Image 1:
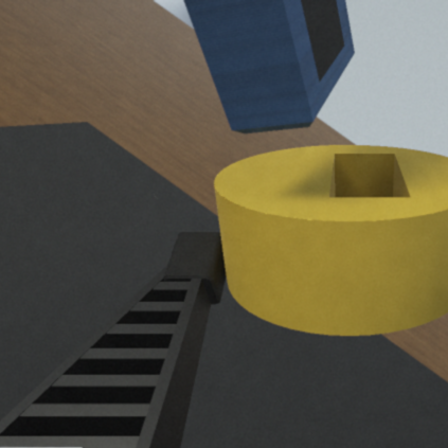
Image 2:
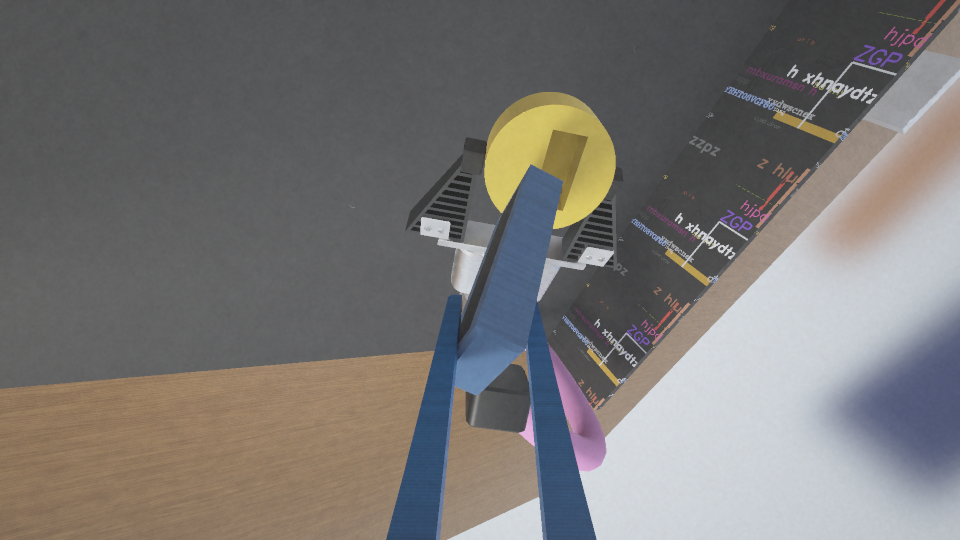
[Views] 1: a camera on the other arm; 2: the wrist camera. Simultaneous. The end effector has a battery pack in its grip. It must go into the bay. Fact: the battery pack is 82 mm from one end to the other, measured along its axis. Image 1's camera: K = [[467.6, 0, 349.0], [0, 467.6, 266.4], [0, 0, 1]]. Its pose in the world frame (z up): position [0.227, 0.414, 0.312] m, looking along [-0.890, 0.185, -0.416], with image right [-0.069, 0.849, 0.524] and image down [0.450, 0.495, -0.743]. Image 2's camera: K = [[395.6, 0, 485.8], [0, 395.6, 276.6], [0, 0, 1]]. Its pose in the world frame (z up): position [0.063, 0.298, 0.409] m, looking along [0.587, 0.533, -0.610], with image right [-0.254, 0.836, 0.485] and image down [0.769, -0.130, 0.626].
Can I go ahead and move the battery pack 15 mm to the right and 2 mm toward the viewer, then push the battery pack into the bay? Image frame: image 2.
No. Tilt the battery pack's tail end 15 degrees to the right and 6 degrees toward the viewer, pivoting on its tip. Turn it 13 degrees anticlockwise, as seen from its tail end. Then make that move, and slide it straight in.
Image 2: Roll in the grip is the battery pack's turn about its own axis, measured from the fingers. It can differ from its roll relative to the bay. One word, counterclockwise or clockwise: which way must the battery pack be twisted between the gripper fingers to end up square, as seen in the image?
counterclockwise
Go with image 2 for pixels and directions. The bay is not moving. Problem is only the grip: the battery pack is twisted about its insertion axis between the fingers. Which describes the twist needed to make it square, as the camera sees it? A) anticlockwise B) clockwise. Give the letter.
A
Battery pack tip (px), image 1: (302, 94)
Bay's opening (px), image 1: (366, 172)
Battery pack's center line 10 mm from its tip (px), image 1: (288, 39)
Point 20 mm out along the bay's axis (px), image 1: (368, 76)
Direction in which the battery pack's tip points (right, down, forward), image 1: [0.19, 0.76, 0.62]
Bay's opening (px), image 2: (558, 172)
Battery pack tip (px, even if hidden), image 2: (528, 201)
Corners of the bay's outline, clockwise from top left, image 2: (553, 129), (588, 136), (562, 210), (531, 205)
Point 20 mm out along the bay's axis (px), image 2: (564, 191)
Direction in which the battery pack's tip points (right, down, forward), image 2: [0.25, -0.71, 0.66]
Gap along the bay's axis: 17 mm
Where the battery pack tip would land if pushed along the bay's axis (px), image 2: (525, 184)
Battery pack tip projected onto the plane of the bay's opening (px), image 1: (306, 183)
